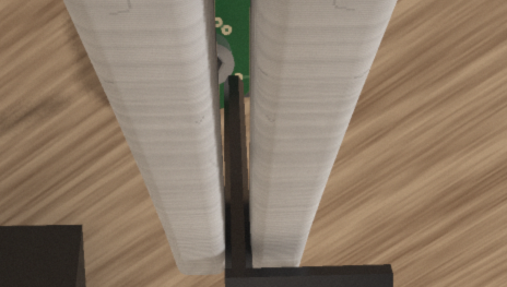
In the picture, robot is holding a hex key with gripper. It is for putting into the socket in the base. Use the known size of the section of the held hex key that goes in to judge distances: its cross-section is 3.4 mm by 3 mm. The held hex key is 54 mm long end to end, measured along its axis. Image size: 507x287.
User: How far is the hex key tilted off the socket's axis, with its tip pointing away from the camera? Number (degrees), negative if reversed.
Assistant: 1.5
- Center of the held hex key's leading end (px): (233, 82)
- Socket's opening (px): (211, 65)
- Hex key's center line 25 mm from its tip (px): (235, 159)
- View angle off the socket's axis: 26.1 degrees
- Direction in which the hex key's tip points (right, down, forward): [-0.03, -0.62, 0.78]

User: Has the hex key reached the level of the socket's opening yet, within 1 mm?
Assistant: No
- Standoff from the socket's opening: 8 mm
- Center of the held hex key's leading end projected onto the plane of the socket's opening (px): (227, 62)
